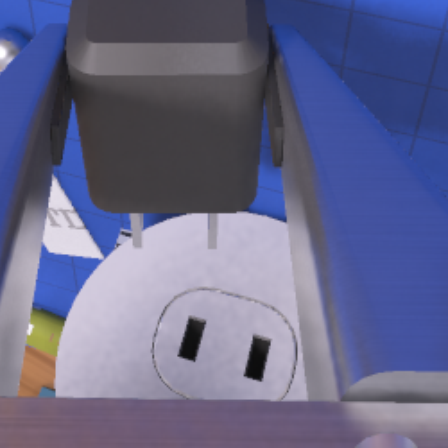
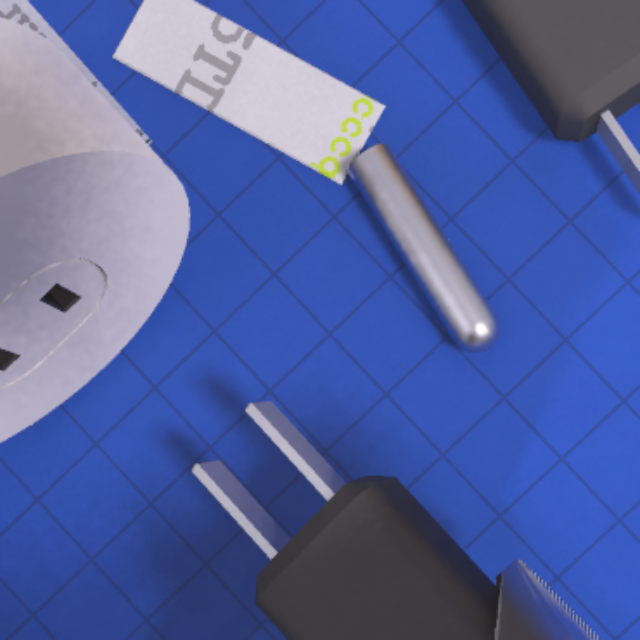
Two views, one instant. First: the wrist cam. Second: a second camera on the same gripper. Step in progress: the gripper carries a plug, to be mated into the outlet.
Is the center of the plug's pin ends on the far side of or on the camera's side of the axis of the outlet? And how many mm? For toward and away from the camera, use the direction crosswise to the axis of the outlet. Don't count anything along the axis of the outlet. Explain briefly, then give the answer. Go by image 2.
Image 2: tip at (230, 434), outlet at (29, 328)
Image 1: tip at (175, 232), outlet at (224, 347)
Let g be the gap along the axis, d the offset away from image 2's camera, and s the offset to the right in image 2
s ≈ 11.1 mm
In image 2 it looks 28.1 mm out along the axis: 0.9 g + 0.43 d - 0.02 s = 28.1
In image 1 it looks 17.4 mm out along the axis: 0.4 g + 0.86 d + 0.33 s = 17.4
Solving: g = 30.6 mm, d = 1.7 mm
Answer: far side, 1.7 mm
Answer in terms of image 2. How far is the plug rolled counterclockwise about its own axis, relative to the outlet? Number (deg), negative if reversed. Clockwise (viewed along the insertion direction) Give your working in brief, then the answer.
Across its tip, its midline runs from (201, 466) to (260, 400)
Matched to the outlet, that would run from (195, 467) to (265, 401)
So it's rolled about 16° counterclockwise
Answer: 16
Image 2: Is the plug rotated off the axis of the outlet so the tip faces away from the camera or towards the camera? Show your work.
If it were straight, the plug would be seen about 76° from end-on
It's seen about 73° from end-on
Its tail end leans 76 - 73 = 3° towards the camera, so its tip points away from the camera
Answer: away
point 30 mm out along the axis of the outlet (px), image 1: (229, 270)
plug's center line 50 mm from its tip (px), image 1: (168, 58)
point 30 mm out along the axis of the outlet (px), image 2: (167, 479)
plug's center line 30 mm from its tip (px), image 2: (366, 584)
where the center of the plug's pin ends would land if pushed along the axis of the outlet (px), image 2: (93, 285)
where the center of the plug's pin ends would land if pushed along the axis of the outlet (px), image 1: (176, 312)
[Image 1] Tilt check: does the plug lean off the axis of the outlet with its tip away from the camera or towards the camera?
away
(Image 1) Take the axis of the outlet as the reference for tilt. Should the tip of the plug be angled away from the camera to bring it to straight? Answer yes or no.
no
